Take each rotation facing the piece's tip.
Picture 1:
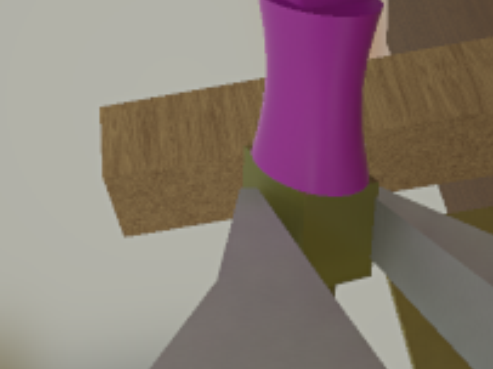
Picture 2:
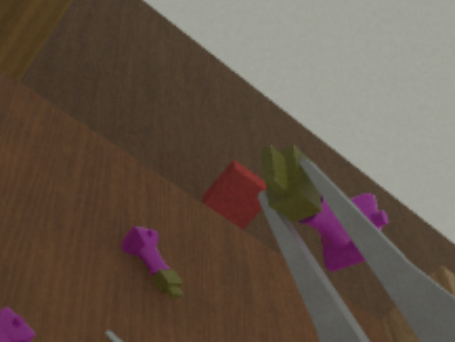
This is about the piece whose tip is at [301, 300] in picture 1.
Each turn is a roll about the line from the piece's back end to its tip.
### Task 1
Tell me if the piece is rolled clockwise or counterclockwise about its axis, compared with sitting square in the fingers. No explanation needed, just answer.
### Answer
Clockwise

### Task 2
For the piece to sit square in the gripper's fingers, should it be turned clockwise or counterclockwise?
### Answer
Counterclockwise
